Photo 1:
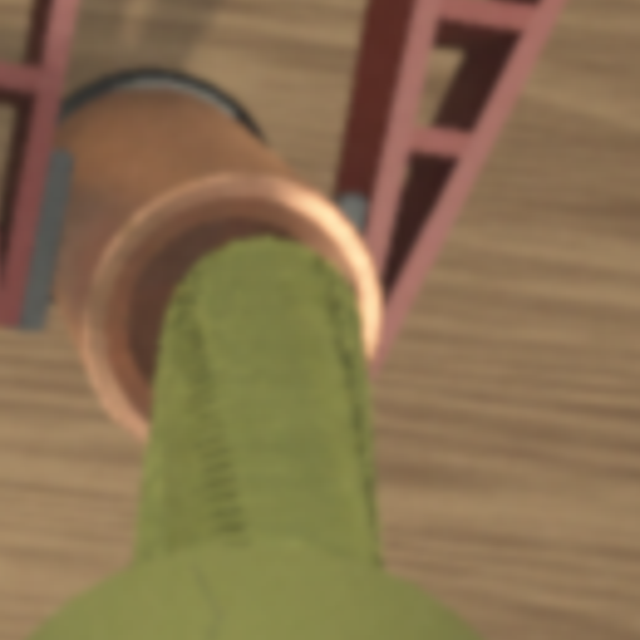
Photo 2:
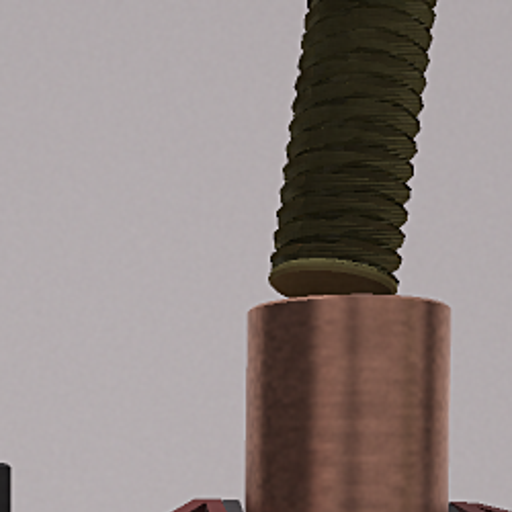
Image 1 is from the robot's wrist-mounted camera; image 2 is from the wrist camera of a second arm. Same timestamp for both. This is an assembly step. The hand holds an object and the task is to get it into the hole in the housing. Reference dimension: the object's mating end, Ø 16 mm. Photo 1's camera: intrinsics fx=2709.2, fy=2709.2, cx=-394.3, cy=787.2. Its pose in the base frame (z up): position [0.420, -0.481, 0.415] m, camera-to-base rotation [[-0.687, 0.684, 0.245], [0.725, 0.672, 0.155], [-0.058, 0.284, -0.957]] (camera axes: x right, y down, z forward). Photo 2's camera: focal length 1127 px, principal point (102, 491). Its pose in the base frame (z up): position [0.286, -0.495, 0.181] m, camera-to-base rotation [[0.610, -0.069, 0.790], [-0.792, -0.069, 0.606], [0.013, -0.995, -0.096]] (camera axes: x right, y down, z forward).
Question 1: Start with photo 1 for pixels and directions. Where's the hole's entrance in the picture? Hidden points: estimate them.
(233, 324)

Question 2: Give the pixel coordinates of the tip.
(262, 330)

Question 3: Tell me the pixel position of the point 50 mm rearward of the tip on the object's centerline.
(255, 565)

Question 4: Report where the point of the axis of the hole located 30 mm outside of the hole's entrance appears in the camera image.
(296, 409)

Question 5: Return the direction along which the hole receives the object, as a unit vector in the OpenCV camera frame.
[0.07, -0.36, 0.93]

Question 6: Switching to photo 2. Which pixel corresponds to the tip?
(331, 290)

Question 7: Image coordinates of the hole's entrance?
(347, 309)

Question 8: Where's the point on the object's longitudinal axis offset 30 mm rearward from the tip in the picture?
(364, 55)

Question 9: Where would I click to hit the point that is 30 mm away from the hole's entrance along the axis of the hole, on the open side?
(351, 59)

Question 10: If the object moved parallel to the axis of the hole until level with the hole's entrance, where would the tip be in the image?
(331, 309)

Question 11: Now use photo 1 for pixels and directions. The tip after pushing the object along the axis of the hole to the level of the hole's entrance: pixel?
(258, 325)

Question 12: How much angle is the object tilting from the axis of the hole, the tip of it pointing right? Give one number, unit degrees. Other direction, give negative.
+8.9

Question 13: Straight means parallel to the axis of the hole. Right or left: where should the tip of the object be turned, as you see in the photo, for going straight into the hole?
left

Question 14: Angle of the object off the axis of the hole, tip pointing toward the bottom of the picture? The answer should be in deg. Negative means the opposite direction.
-6.1

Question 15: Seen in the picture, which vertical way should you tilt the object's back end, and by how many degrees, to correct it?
Up, 6.1°

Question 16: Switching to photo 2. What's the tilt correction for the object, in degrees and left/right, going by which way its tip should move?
6.7° right

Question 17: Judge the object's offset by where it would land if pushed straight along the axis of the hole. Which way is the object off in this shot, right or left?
It's off to the left.

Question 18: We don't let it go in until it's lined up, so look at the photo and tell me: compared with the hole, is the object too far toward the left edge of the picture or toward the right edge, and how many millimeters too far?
Toward the left edge, 1.9 mm
